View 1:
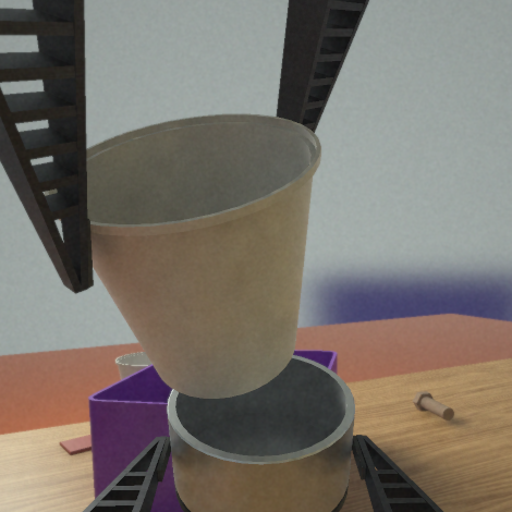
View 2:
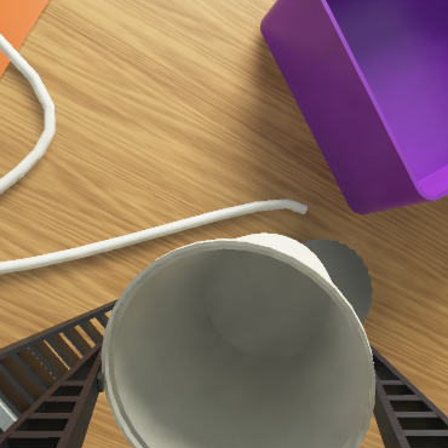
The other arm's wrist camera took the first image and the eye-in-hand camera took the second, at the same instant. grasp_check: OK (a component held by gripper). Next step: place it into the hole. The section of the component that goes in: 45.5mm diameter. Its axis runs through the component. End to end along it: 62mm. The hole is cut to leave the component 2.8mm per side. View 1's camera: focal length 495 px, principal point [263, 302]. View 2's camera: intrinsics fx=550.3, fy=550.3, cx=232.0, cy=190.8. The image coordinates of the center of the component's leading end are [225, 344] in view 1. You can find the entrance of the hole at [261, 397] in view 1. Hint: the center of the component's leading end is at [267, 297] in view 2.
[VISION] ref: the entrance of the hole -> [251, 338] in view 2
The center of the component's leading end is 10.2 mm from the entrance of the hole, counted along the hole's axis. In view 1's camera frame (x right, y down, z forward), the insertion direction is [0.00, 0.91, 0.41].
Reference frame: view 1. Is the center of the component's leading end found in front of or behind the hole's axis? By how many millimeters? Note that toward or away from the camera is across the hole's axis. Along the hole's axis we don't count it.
Behind, 15.3 mm
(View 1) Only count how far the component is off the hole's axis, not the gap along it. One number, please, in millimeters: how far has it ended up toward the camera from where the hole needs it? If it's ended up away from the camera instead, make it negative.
-15.3 mm
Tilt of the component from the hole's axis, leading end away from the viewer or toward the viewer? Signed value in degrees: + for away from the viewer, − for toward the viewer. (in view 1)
13
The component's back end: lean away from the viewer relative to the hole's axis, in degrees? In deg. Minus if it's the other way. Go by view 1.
-13
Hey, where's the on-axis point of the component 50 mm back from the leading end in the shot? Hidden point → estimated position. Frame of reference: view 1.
[193, 202]
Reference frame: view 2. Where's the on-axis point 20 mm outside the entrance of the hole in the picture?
[257, 359]
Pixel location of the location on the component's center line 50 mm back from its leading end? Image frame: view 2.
[240, 357]
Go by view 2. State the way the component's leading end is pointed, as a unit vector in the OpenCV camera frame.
[0.20, -0.12, 0.97]
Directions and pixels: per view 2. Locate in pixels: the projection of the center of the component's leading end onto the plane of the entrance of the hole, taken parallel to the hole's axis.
[263, 290]
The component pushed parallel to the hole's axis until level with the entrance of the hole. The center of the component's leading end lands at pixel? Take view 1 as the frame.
[226, 371]
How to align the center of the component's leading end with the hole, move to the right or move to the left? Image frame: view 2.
Left
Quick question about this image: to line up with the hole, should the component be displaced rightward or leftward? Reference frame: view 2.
It should be displaced leftward.
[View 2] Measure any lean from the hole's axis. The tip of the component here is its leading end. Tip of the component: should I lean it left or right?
Left.
